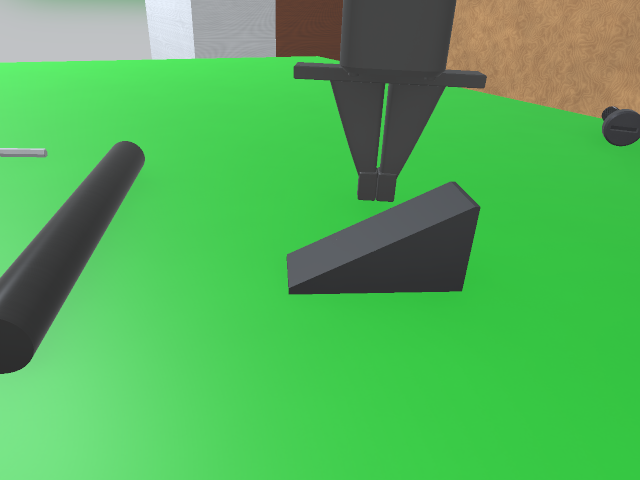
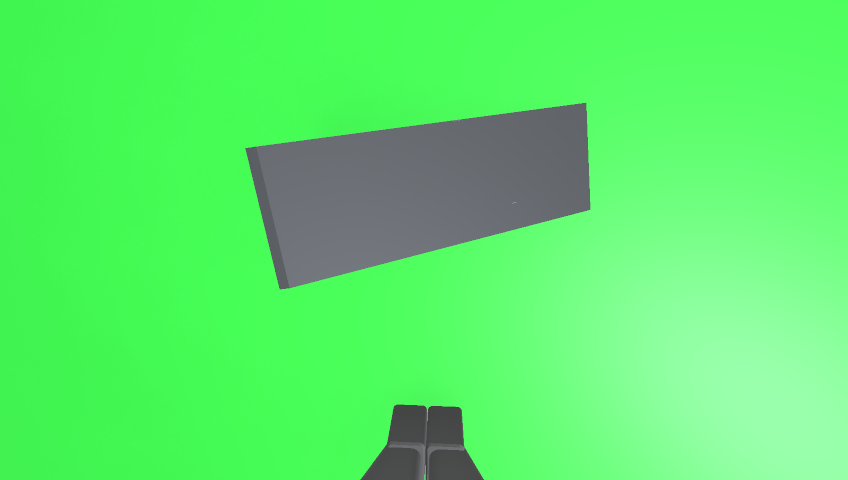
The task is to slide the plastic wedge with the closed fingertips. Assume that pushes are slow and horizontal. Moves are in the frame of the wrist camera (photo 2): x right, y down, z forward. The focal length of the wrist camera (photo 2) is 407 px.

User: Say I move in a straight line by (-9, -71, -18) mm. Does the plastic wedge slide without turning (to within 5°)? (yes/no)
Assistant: no
